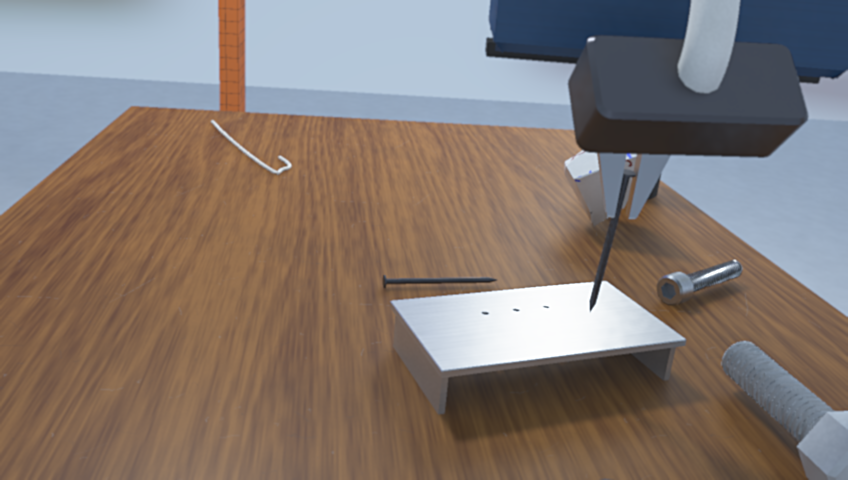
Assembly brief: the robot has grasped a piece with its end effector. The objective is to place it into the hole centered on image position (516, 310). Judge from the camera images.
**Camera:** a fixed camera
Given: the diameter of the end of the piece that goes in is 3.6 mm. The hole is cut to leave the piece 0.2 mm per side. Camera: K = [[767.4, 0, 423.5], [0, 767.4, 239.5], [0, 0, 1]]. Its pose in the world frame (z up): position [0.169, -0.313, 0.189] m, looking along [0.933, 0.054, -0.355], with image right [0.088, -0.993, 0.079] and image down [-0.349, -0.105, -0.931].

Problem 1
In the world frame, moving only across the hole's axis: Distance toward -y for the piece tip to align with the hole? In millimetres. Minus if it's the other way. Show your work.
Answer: Move to the right ≈ -34.9 mm, along [-0.13, -0.99, 0.00]
Move further from the camera ≈ 14.6 mm, along [0.99, -0.13, 0.00]
y: -34.9 × -0.99 + 14.6 × -0.13 = 32.7 mm
Final answer: -32.7

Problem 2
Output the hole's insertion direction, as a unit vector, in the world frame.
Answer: [0.00, 0.00, -1.00]

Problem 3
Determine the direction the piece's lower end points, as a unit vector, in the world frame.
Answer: [0.06, 0.07, -1.00]

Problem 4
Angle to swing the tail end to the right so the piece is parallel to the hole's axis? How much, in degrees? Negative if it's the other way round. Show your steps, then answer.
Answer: Lower end at (589, 312)
50 mm back along its center line: (615, 215)
If it were straight, that would be at (607, 211)
The difference has a component of 8.3 px to the right
At about 2.31 px/mm, that's 8.3 / 2.31 = 3.6 mm
Its tail end leans asin(3.6 / 50) = 4° that way, so its lower end points to the left
Final answer: -4

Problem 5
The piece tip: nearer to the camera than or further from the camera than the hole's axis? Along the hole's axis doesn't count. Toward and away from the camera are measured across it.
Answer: Nearer

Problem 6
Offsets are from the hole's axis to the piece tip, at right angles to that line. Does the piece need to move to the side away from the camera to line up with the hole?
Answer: Yes

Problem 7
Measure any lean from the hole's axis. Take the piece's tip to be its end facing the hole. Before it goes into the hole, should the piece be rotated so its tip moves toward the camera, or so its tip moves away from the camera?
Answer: It should be rotated so its tip moves toward the camera.

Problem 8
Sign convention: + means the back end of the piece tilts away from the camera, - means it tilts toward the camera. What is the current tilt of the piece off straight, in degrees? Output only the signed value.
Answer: -3

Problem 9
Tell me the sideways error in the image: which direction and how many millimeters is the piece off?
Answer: Right, 34.9 mm

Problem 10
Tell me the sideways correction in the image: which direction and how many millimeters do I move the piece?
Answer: Left, 34.9 mm
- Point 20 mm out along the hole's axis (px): (521, 273)
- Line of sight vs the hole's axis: 65°
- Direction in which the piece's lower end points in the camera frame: [-0.14, 0.90, 0.41]
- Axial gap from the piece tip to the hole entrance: 11.8 mm
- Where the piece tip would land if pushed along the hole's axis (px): (586, 334)
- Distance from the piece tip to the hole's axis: 37.8 mm
